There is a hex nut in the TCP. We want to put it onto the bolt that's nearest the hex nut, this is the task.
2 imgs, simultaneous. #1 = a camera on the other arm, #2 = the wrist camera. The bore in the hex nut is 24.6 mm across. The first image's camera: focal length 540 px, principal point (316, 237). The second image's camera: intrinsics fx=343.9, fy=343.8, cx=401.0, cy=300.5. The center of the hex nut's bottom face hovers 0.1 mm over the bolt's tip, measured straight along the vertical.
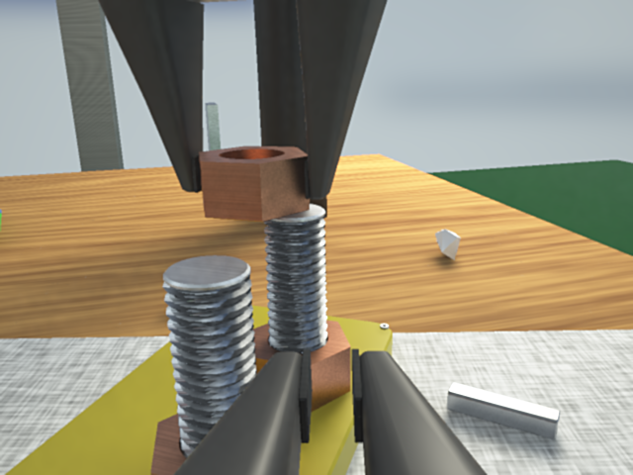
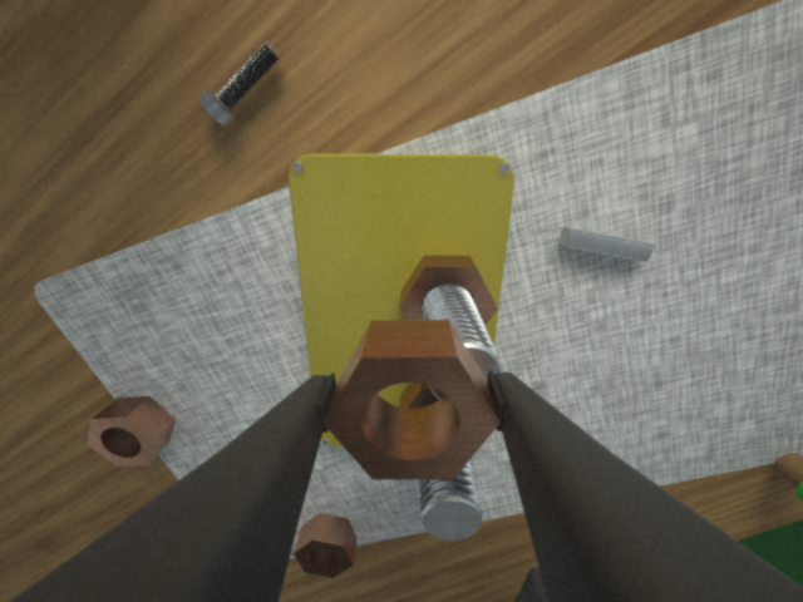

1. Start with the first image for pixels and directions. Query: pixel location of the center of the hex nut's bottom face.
(254, 206)

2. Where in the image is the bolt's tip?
(294, 210)

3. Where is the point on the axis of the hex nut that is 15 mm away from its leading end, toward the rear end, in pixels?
(252, 168)

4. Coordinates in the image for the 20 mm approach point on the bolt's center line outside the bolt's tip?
(292, 157)

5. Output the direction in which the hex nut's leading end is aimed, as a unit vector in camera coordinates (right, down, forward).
[0.02, 0.95, 0.30]

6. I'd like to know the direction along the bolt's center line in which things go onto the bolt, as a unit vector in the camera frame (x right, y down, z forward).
[0.02, 0.95, 0.30]

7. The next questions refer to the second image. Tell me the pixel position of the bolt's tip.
(465, 377)

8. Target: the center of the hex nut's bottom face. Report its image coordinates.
(411, 376)

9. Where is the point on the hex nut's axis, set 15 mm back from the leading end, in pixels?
(411, 409)

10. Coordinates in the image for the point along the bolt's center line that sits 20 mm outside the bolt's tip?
(476, 424)

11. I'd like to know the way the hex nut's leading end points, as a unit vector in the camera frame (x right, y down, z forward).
[0.03, -0.38, 0.93]

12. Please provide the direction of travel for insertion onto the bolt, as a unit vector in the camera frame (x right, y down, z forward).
[0.03, -0.38, 0.93]

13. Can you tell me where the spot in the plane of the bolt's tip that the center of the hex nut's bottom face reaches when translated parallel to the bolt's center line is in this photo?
(411, 376)

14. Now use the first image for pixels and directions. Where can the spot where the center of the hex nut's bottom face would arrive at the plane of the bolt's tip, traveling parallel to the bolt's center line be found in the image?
(254, 207)

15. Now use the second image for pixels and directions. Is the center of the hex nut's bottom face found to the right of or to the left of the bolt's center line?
left

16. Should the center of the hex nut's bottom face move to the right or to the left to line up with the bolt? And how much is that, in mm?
16 mm right

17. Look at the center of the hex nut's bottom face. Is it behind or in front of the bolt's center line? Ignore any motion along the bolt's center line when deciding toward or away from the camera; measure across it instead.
in front

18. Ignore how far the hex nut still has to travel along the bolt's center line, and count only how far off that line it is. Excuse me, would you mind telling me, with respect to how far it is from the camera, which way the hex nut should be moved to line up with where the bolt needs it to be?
Farther from the camera
